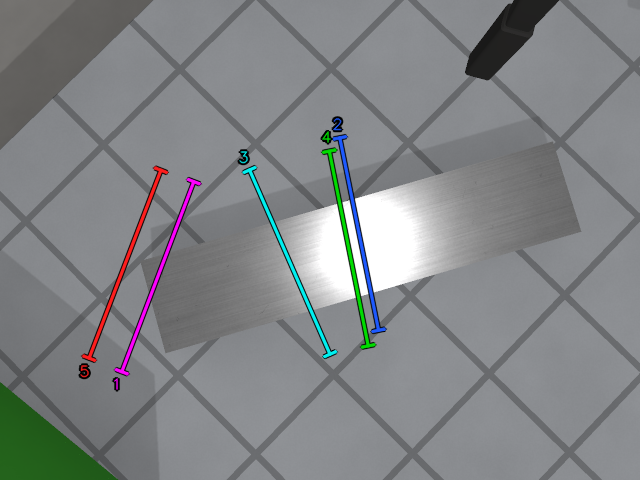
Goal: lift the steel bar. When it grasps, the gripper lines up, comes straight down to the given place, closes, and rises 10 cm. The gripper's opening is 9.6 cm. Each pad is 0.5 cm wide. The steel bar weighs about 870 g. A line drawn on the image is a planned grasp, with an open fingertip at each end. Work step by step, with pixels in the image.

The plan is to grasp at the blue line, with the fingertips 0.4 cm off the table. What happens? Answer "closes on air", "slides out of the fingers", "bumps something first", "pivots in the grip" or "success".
Open fingertips: [339, 137] and [378, 330]
Way in: clear.
The fingers overlap it by 0.9 cm from their tips.
Width at the pads: 4.4 cm
Once gripped, the pads press on it about 5° from head-on.
Weight: about 870 g
Center of mass: [359, 246], 0.2 cm horizontally from the middle of where it's gripped
The pads can hold that.
Answer: success
